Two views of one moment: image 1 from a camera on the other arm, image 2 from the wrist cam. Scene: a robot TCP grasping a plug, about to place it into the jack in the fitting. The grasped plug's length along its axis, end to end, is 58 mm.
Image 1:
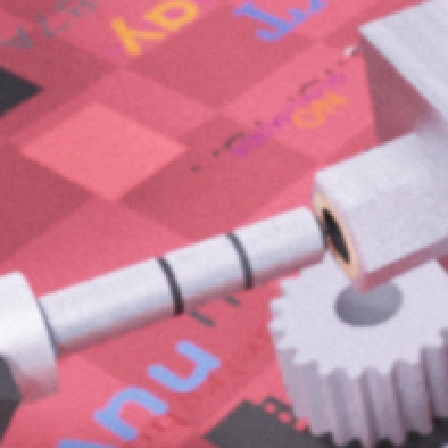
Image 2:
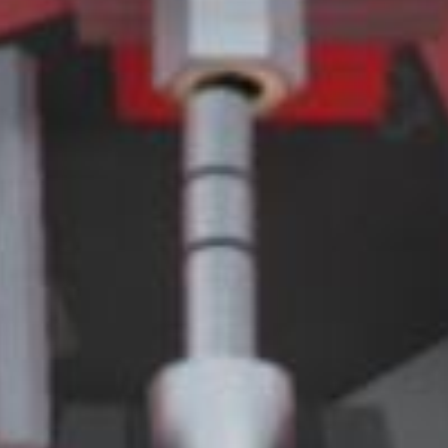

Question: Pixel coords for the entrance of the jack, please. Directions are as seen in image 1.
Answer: (336, 235)

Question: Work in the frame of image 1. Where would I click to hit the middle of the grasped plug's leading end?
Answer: (319, 232)

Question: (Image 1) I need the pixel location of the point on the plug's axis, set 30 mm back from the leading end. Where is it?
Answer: (37, 333)

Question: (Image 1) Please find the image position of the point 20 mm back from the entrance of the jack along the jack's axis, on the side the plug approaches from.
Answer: (159, 314)

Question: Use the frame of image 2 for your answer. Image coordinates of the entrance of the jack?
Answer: (228, 89)

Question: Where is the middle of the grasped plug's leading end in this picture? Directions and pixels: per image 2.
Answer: (216, 100)

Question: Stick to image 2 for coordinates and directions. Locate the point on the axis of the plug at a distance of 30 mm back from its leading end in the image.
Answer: (221, 388)

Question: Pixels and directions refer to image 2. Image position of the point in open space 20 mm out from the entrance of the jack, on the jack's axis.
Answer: (228, 285)

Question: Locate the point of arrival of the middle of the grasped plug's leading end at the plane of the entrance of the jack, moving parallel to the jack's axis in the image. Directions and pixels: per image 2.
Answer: (216, 87)

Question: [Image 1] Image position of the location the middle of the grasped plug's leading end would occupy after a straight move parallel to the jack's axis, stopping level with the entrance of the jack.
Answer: (331, 227)

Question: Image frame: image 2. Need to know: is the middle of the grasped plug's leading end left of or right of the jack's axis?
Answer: left

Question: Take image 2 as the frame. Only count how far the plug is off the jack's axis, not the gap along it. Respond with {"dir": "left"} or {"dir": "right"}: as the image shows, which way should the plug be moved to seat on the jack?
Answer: {"dir": "right"}

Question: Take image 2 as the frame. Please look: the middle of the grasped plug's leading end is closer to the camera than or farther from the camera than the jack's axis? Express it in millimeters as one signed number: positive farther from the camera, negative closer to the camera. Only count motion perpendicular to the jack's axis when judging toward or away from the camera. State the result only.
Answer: 0

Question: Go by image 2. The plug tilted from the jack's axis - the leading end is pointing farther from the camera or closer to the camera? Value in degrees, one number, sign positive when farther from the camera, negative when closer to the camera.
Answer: +6

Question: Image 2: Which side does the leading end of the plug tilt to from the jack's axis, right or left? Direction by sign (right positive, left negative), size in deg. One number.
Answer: -1

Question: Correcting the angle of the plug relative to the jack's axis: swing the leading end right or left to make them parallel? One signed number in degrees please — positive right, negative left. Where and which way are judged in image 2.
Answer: +1

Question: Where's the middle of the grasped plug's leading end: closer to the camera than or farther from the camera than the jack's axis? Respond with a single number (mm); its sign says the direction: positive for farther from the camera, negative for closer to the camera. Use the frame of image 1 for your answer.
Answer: +1
